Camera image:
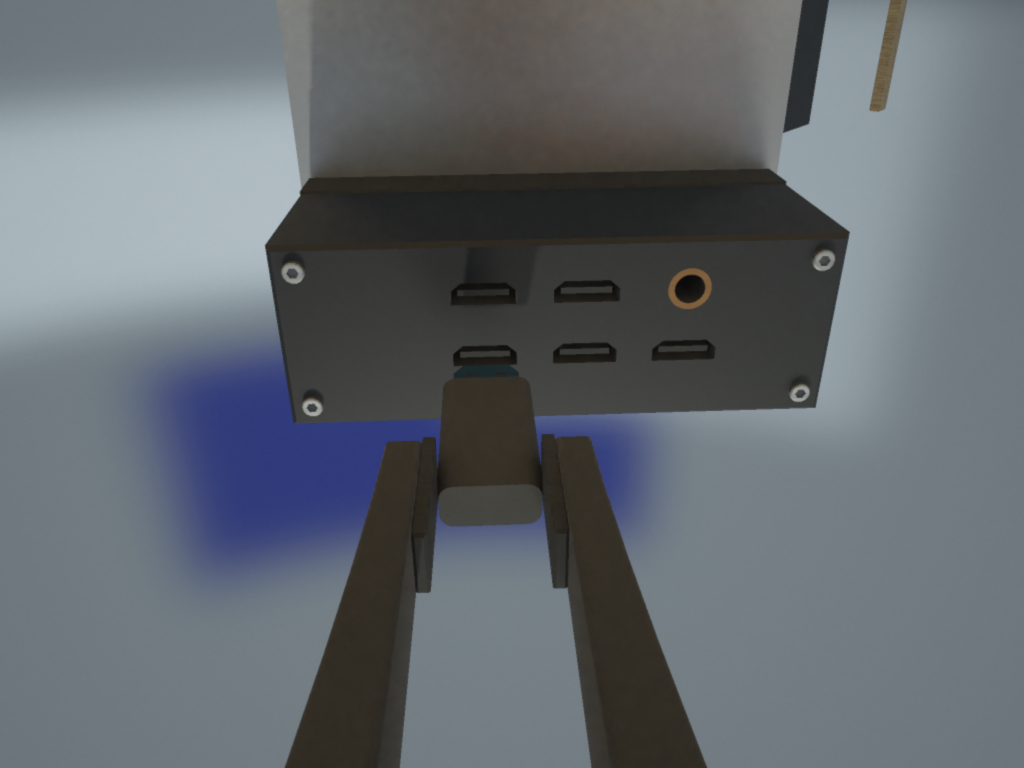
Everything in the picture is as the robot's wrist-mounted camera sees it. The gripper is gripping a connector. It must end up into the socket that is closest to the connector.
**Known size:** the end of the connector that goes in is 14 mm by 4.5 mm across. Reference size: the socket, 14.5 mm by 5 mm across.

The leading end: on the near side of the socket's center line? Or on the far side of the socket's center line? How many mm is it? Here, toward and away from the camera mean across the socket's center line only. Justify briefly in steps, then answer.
Leading end at (486, 374), socket at (485, 355)
Gap along the axis ≈ 9.0 mm
Pushed straight in, it lands at (485, 355)
Its miss has a component of 0.0 px to the near side
Scale that way ≈ 3.98 px/mm
Offset = 0.0 / 3.98 = 0.0 mm
Final answer: 0.0 mm
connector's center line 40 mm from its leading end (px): (489, 481)
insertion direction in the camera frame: [-0.04, -0.47, 0.88]
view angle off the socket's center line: 26 deg
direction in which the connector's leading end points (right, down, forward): [-0.04, -0.48, 0.88]
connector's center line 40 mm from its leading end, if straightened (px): (489, 481)
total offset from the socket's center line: 0.1 mm
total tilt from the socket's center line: 0 deg
